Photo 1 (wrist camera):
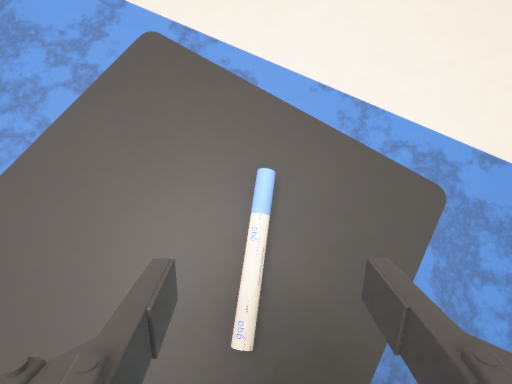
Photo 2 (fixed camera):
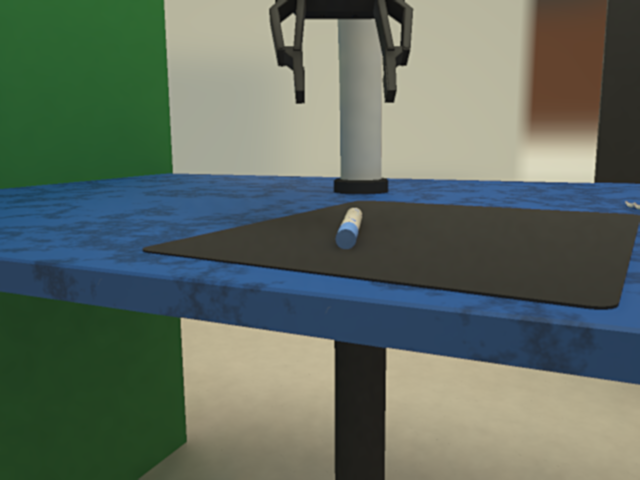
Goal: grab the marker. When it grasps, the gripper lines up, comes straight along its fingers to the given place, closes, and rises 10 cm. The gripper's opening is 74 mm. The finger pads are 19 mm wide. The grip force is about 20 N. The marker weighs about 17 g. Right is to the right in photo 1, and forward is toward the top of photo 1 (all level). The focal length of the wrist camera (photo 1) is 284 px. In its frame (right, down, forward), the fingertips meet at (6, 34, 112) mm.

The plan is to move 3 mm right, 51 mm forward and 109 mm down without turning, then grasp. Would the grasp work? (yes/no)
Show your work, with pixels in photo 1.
Open fingertips: (216, 216) and (306, 216)
Their height above the table: 14 mm
Way in: clear.
The fingers overlap it by 9 mm from their tips.
Width at the pads: 15 mm
Once gripped, the pads press on it about 15° from head-on.
Weight: about 17 g
Center of mass: (255, 251)
The pads can hold that.
Answer: yes

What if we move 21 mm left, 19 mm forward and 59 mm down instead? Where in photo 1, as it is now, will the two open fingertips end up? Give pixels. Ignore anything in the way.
(166, 248) and (288, 248)

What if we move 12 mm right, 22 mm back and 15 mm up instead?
(197, 352) and (425, 349)

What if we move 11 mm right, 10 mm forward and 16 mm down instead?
(212, 256) and (371, 256)

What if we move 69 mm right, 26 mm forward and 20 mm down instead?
(330, 225) and (477, 225)

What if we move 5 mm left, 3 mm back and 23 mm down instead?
(176, 287) and (335, 286)

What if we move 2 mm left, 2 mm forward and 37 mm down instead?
(188, 277) and (331, 276)

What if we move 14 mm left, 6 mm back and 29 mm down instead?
(159, 293) and (313, 292)
